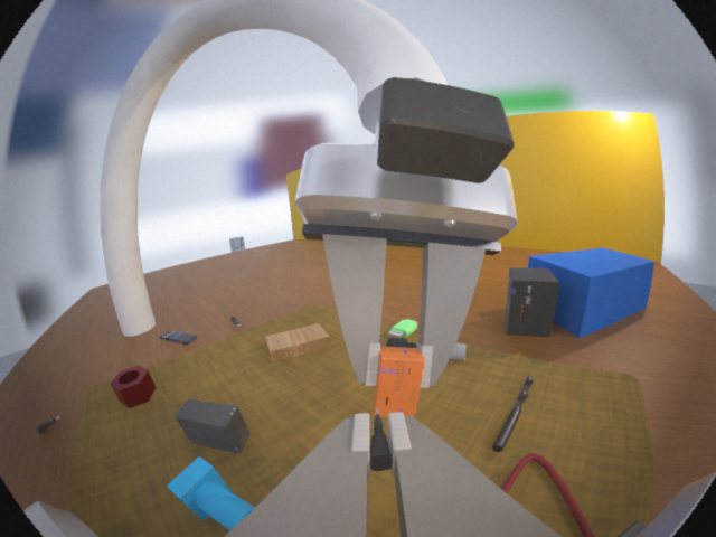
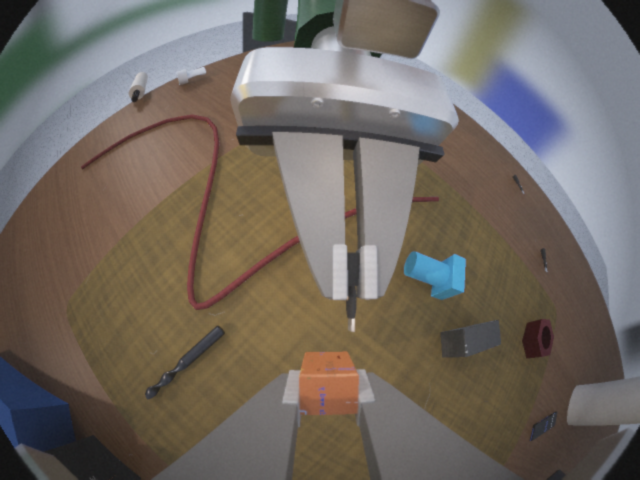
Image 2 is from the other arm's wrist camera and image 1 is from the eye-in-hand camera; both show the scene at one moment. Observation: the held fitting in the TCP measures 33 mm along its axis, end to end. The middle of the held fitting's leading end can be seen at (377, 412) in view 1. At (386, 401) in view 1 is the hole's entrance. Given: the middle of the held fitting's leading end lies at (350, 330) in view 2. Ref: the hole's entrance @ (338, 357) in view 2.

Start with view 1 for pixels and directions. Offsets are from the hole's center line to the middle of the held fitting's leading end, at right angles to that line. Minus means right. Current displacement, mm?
5 mm
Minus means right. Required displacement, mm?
-5 mm
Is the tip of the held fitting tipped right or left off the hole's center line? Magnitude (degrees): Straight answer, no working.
0.1° right
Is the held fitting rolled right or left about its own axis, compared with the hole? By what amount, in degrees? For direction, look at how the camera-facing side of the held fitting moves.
Unclear from this view: probably between 39.0° left and 10.0° left. A closer look or another angle would help.
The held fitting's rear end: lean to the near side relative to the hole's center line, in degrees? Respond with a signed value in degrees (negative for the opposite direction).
1.7
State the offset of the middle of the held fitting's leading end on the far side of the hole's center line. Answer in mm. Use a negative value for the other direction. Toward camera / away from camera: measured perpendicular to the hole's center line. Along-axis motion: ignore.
-2
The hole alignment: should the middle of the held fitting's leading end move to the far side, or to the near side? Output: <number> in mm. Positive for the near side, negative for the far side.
-2
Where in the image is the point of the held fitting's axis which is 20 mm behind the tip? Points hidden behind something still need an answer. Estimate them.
(379, 440)
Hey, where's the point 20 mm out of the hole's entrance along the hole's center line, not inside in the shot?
(390, 426)
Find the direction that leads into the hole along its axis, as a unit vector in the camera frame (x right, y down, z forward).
[0.03, -0.03, 1.00]
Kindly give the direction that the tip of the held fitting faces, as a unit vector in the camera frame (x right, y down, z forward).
[0.04, -0.01, 1.00]
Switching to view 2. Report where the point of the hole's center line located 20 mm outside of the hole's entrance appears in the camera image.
(338, 311)
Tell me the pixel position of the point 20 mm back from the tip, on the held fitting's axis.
(351, 283)
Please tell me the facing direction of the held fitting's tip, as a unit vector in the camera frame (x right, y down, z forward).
[-0.01, 0.98, -0.20]
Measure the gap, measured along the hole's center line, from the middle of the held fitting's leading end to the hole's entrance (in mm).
12
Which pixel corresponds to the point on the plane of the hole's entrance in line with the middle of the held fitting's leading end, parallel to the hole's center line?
(350, 357)
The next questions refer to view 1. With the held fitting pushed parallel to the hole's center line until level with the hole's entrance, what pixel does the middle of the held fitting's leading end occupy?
(376, 398)
